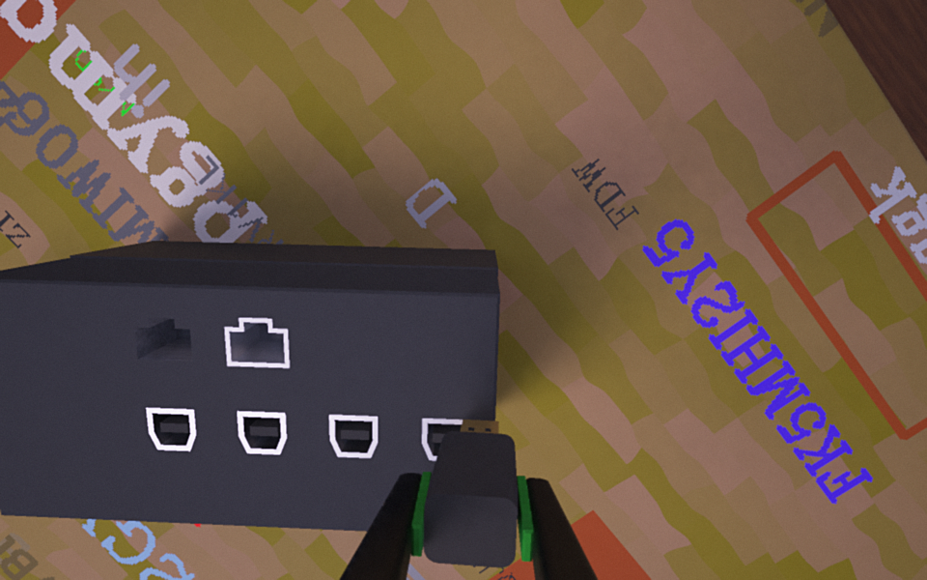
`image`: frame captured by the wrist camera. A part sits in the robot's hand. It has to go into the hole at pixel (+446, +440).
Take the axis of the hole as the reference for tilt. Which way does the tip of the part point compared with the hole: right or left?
Right

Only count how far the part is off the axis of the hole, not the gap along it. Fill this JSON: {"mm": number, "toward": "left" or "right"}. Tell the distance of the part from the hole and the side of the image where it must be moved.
{"mm": 7.5, "toward": "left"}

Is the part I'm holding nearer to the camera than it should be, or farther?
It's nearer than it should be.

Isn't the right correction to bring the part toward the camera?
No

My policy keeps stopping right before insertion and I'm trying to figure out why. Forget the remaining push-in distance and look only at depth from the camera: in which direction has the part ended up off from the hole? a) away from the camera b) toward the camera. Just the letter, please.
b

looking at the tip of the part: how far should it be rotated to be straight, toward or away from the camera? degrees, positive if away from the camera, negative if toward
-5°

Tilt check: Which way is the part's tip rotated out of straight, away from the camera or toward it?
The tip is rotated 5° away from the camera.
